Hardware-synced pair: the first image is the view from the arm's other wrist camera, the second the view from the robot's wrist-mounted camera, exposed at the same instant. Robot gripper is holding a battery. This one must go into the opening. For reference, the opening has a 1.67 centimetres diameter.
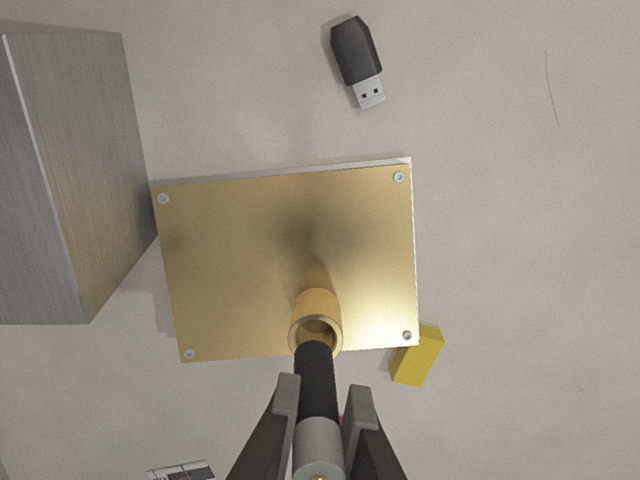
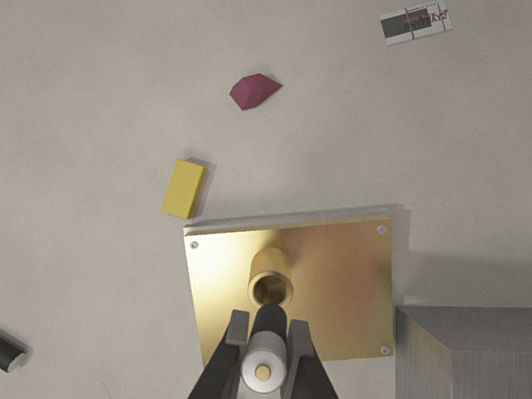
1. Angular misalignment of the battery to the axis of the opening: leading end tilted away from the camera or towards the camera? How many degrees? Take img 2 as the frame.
away, 13 degrees
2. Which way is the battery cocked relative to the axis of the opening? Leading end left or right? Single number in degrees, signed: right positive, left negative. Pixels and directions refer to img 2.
+3
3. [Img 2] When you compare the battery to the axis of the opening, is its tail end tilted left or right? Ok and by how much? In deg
left, 3 degrees
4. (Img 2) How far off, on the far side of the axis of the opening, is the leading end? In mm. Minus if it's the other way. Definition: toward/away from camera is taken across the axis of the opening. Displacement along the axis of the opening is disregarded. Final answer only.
+3.2
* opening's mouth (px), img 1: (315,340)
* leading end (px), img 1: (313,355)
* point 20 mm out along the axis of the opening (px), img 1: (314,363)
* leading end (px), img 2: (271,318)
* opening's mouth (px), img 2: (270,292)
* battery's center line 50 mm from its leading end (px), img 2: (263,371)
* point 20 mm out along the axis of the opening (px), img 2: (270,312)
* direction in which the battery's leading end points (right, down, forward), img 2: [0.07, 0.01, 1.00]
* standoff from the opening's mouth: 19.4 mm
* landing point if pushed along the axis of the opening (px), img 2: (271,298)
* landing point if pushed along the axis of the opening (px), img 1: (314,332)
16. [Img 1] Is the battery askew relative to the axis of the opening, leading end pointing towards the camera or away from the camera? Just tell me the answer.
towards
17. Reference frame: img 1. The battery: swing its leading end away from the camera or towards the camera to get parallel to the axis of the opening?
away
